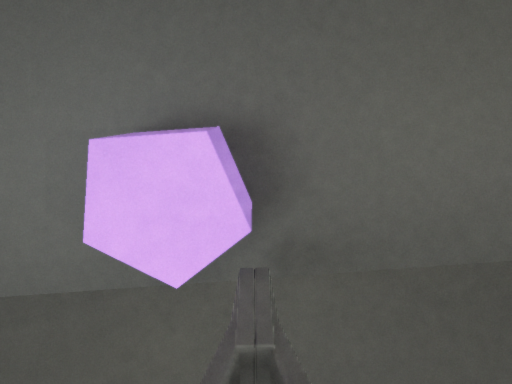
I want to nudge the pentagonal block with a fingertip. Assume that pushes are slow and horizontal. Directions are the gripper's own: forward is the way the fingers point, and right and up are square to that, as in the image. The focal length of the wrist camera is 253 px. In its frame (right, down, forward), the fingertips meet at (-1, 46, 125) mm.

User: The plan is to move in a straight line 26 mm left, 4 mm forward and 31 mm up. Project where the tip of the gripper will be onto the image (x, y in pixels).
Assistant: (197, 228)

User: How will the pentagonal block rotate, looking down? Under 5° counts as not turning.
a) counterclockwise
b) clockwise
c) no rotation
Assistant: c

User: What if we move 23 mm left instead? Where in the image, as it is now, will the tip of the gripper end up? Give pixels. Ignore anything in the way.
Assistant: (208, 285)

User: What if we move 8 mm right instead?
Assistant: (271, 285)
